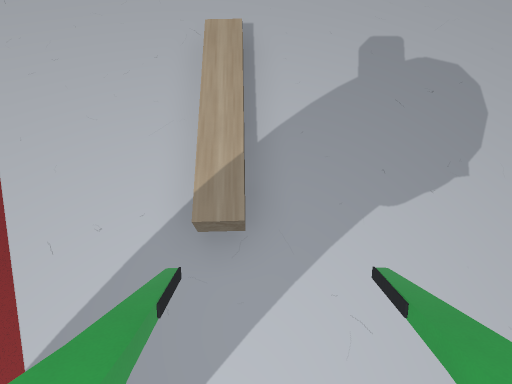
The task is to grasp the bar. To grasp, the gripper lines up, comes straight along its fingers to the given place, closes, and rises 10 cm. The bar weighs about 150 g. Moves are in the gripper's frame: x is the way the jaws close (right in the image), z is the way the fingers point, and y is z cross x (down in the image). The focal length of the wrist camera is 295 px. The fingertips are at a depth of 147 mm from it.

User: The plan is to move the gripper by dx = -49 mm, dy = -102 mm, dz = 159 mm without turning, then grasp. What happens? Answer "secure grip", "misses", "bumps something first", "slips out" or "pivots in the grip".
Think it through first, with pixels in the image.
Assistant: Open fingertips: [166, 100] and [264, 99]
Their height above the table: 20 mm
Way in: clear.
The fingers overlap it by 10 mm from their tips.
Width at the pads: 40 mm
Once gripped, the pads press on it head-on.
Weight: about 150 g
Center of mass: [222, 111]
The pads can hold that.
Answer: secure grip

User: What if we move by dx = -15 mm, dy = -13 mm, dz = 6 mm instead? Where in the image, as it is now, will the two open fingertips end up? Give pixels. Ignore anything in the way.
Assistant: [153, 243] and [338, 243]

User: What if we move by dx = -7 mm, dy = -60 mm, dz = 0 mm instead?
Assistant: [159, 152] and [364, 151]

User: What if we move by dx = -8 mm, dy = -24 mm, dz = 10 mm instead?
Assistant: [169, 221] and [352, 221]

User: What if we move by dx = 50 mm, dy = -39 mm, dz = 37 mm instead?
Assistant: [276, 184] and [435, 183]

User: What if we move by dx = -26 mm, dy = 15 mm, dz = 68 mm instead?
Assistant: [170, 250] and [299, 249]

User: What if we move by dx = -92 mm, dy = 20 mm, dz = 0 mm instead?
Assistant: [4, 309] and [189, 308]
